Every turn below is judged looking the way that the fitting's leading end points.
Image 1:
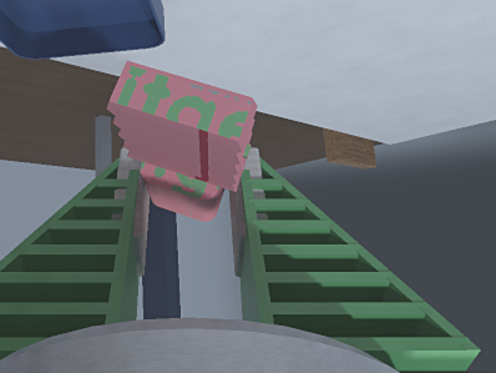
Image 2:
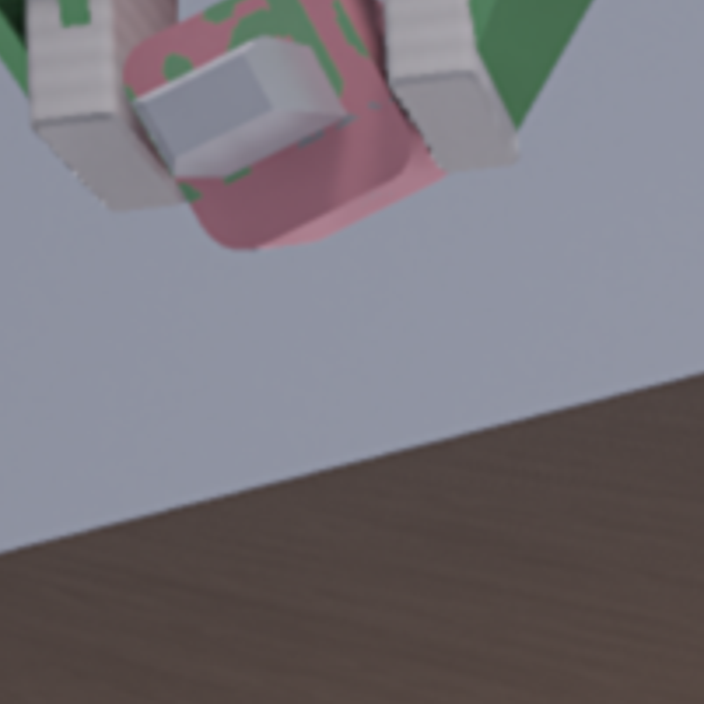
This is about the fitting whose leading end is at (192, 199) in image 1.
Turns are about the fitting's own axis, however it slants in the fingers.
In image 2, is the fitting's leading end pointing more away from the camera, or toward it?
Toward
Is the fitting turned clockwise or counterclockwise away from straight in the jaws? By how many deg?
Clockwise, 19.2°
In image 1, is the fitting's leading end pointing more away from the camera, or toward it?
Away
